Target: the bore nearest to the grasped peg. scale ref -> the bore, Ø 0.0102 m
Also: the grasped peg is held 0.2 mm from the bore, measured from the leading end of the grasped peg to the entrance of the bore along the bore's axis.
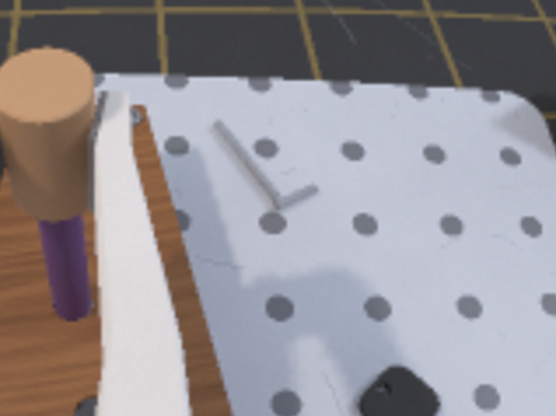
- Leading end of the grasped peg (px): [72, 304]
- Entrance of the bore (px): [72, 304]
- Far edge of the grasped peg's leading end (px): [70, 287]
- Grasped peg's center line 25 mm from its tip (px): [65, 254]
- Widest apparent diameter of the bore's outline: 39 px
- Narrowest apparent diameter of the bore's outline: 34 px
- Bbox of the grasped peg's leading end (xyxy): [53, 287, 91, 320]
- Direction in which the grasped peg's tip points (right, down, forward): [-0.04, 0.59, 0.80]
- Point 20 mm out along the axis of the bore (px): [66, 264]
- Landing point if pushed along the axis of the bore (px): [72, 304]
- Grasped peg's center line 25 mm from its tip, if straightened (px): [65, 253]
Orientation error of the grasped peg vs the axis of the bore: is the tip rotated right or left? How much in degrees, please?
0°
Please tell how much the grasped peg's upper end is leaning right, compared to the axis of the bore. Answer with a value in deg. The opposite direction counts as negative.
0
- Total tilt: 0°
